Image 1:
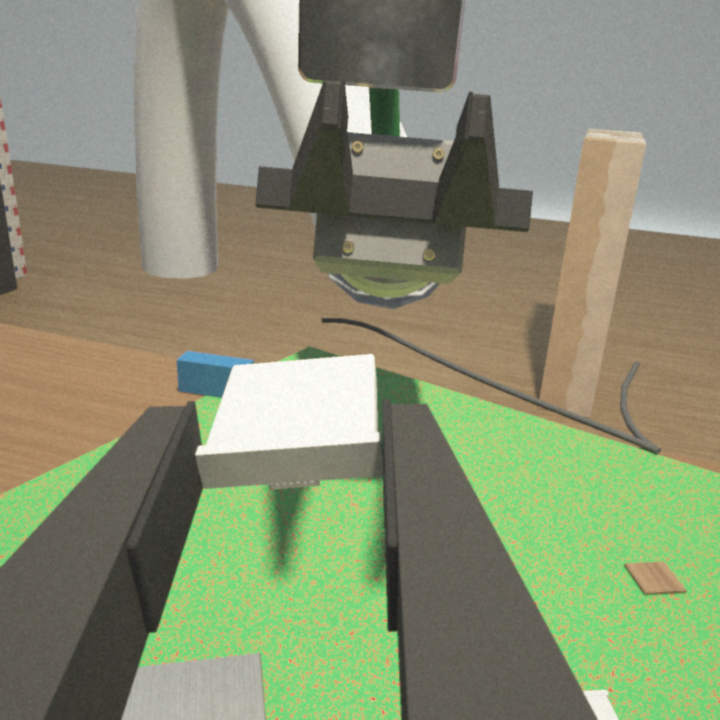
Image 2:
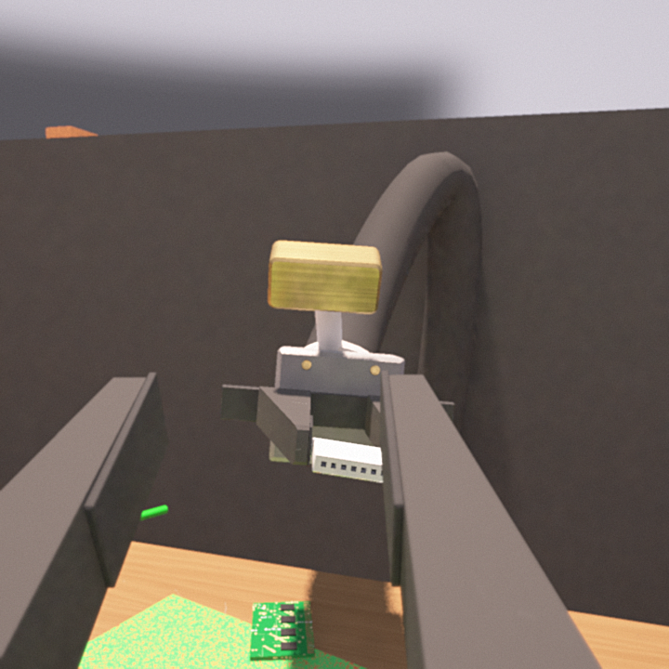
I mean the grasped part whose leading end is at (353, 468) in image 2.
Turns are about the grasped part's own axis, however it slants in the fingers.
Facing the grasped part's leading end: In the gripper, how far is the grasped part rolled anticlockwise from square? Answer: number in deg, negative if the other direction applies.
-5
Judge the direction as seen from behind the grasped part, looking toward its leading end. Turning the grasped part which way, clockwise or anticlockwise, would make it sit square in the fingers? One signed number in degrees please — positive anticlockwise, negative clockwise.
-5
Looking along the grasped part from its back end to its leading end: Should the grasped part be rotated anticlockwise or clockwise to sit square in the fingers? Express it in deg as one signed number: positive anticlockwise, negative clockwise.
-5
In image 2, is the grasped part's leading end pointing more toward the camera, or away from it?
toward
